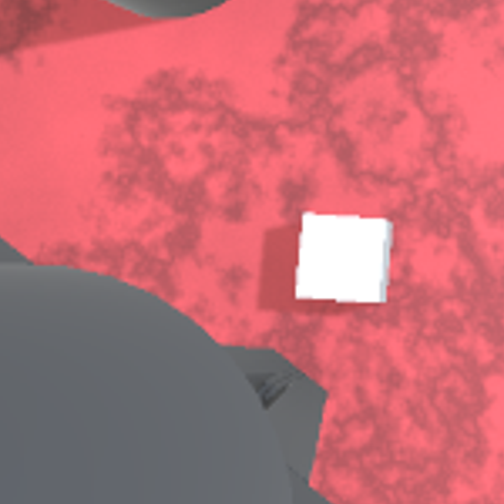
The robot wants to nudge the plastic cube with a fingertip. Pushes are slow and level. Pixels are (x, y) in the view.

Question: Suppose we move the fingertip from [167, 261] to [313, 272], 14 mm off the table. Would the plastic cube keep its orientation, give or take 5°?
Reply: No.
